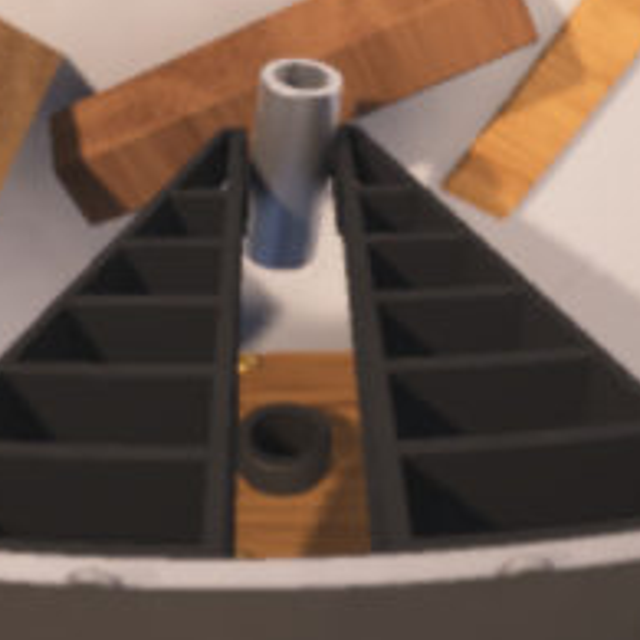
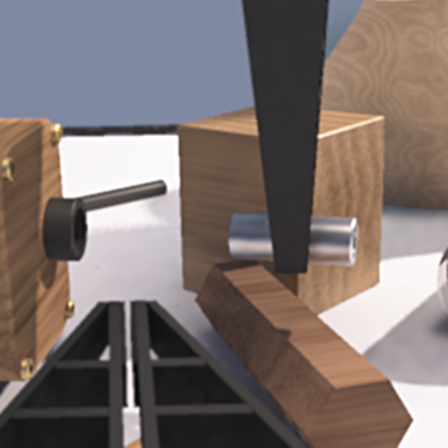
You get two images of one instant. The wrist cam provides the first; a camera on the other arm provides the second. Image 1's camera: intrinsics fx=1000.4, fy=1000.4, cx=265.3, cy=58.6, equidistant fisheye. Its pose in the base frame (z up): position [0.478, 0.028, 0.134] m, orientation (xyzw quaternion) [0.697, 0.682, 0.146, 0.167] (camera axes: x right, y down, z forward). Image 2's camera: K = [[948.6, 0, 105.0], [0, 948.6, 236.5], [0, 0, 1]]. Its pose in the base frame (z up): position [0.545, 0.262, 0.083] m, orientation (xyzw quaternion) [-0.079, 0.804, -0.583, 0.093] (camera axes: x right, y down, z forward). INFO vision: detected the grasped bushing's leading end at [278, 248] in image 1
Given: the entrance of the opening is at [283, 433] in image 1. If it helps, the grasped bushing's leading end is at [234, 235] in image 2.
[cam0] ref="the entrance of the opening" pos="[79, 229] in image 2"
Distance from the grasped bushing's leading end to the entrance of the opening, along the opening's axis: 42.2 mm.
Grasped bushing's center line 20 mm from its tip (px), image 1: [293, 140]
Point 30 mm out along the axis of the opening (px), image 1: [280, 310]
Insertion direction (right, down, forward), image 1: [0.03, 0.90, 0.43]
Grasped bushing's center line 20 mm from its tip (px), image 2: [311, 239]
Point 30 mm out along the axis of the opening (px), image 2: [188, 231]
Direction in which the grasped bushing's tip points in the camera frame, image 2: [-0.93, -0.06, 0.36]
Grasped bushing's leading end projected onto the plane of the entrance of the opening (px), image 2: [80, 232]
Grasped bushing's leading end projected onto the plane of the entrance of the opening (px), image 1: [283, 430]
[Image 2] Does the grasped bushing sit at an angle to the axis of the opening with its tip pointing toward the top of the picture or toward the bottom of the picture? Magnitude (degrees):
Up, 2 degrees
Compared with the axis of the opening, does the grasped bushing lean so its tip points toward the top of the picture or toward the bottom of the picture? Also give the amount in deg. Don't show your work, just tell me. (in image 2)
Up, 2 degrees
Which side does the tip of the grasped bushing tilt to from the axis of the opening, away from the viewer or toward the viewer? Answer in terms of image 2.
Away
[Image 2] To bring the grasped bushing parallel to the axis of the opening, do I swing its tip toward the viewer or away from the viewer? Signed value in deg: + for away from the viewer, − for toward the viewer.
-7
